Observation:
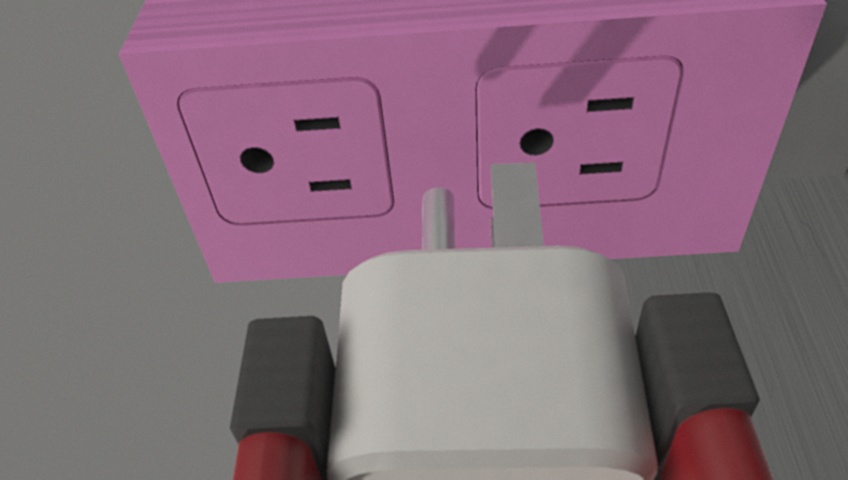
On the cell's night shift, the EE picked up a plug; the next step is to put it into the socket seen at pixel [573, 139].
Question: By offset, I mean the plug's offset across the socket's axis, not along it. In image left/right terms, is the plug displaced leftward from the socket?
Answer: Yes
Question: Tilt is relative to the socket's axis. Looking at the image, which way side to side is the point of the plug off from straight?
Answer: Right
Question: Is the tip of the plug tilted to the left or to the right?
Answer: The tip is tilted to the right.
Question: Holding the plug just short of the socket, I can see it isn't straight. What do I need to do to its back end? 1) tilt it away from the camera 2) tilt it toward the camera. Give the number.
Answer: 2
